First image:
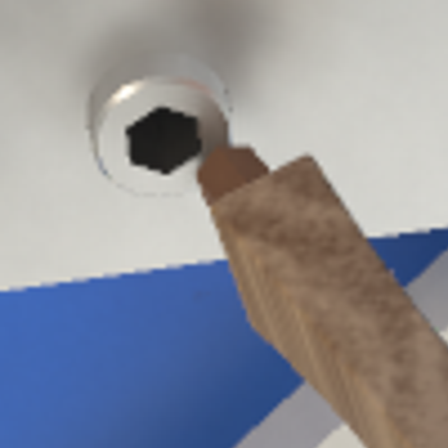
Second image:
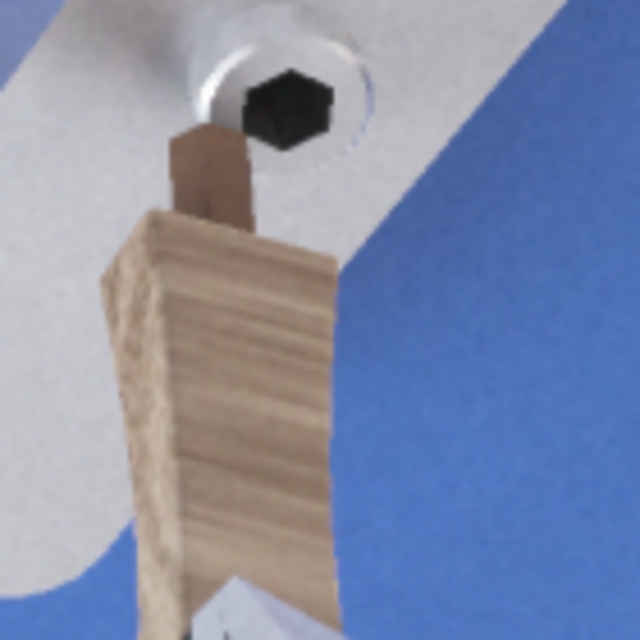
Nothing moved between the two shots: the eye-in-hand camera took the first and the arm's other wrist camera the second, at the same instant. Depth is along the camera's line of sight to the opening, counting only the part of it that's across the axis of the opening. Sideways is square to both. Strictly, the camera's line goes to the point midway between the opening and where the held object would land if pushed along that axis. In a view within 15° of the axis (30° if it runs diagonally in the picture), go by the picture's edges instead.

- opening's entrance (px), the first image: (163, 140)
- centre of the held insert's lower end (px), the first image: (226, 172)
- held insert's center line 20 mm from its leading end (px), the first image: (358, 337)
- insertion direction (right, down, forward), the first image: [-0.08, -0.39, 0.92]
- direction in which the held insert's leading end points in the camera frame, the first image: [-0.34, -0.33, 0.88]
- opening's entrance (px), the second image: (287, 110)
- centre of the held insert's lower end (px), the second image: (209, 149)
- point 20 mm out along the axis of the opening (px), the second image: (372, 332)
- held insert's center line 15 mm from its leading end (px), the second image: (222, 359)
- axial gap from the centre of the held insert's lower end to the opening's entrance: 1 mm
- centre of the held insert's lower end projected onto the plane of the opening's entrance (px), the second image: (207, 142)
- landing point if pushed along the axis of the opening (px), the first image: (224, 166)

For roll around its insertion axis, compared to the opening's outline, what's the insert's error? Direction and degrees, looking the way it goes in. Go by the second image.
Counterclockwise 12°

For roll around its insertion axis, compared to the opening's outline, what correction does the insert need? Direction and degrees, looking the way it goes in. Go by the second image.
Clockwise 12°

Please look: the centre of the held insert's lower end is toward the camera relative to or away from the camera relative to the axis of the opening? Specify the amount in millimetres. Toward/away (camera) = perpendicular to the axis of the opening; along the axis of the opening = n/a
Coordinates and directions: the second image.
0 mm

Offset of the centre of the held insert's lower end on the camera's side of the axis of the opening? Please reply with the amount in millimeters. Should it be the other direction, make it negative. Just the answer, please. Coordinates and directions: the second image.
0

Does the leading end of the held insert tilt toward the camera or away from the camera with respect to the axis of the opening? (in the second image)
toward

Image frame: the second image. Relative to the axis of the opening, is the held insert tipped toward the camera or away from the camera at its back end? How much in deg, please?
away, 11°

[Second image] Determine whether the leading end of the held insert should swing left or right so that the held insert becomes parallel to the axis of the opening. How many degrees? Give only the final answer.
left, 11°

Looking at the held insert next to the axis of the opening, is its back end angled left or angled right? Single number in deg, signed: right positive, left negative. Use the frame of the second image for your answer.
-11

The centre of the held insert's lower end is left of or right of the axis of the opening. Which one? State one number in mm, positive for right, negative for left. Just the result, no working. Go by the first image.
+4

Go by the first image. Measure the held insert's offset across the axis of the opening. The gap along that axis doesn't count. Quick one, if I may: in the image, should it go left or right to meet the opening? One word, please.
left
